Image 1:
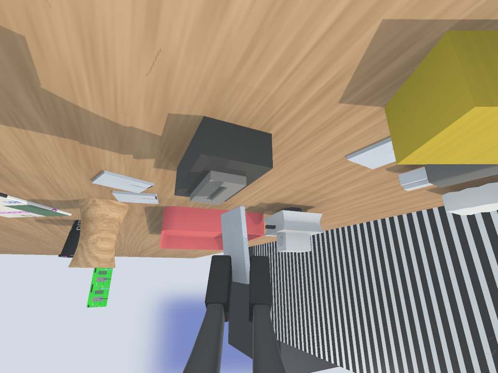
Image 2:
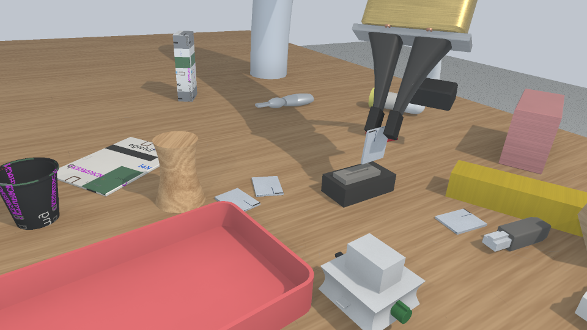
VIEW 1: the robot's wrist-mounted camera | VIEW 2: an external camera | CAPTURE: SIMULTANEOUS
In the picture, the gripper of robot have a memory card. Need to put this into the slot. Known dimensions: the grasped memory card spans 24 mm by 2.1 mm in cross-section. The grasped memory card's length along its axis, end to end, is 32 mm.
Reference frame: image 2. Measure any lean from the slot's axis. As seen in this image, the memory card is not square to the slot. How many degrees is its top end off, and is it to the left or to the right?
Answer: 3 degrees, to the right
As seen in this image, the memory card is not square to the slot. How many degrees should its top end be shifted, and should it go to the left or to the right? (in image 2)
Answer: 3 degrees, to the left
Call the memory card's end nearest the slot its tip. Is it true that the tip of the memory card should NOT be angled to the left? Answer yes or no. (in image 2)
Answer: yes
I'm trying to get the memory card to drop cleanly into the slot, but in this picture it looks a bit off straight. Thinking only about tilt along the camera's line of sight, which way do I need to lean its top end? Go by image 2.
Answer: Away from the camera
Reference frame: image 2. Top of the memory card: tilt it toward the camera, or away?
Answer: Away
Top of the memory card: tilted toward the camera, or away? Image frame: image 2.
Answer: Toward
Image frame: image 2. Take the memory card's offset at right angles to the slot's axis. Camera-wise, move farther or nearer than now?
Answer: Nearer
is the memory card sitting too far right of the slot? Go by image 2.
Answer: yes
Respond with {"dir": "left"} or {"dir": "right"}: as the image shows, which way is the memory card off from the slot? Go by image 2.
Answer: {"dir": "right"}
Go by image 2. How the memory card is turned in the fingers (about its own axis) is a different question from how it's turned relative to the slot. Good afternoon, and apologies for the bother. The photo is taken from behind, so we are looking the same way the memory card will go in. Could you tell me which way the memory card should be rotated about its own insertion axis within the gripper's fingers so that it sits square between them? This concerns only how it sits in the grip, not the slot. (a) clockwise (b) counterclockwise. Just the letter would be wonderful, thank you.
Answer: b
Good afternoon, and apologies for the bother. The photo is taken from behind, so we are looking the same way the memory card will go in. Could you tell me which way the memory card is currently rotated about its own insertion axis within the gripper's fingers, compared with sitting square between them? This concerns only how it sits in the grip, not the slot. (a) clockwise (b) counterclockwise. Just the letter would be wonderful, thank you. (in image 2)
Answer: a
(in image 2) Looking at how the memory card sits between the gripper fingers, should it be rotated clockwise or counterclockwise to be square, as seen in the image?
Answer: Counterclockwise
